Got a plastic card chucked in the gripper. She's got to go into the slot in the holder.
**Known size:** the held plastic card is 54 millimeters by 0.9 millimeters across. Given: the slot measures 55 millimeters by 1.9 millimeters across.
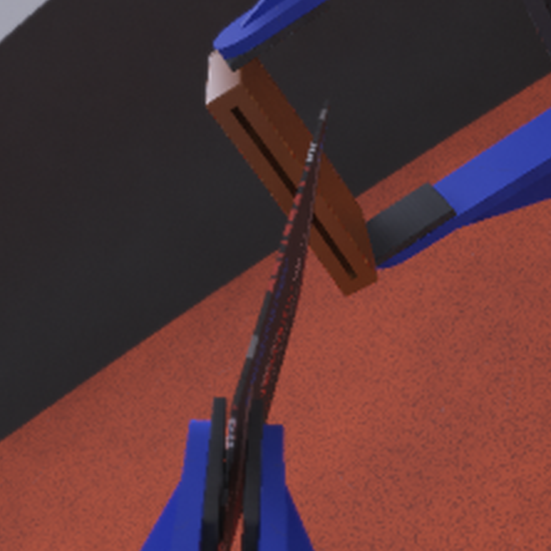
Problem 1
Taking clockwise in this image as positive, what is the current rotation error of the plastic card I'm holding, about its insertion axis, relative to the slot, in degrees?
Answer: +39°
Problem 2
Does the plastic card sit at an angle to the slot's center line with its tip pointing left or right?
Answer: right
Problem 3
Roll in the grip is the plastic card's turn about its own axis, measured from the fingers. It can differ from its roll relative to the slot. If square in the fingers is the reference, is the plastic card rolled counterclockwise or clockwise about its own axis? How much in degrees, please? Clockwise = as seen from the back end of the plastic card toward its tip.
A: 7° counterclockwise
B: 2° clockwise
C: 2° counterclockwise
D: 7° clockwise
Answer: B
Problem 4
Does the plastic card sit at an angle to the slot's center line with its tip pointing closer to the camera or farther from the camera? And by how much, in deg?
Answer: 6° closer
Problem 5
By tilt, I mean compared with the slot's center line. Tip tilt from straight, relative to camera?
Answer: 6° toward the camera.
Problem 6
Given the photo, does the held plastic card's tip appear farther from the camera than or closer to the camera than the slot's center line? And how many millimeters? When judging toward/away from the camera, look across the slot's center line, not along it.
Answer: 6 mm closer
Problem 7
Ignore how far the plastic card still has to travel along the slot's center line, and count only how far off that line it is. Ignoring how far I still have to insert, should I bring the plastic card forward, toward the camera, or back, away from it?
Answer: I should bring it back.
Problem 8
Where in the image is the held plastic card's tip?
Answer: x=312, y=205
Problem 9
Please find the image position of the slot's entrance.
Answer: x=298, y=196
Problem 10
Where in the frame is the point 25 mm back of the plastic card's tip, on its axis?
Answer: x=292, y=275
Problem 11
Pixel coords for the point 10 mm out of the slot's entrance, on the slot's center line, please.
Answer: x=300, y=216
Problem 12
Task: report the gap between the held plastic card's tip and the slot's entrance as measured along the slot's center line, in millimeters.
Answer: 17
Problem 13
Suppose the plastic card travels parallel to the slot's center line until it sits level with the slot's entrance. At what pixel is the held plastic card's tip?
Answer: x=307, y=172
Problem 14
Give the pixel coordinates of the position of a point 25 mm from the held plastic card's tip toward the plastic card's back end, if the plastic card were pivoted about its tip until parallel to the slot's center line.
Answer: x=320, y=263
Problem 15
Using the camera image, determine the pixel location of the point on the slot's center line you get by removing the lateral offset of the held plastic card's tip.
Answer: x=302, y=230
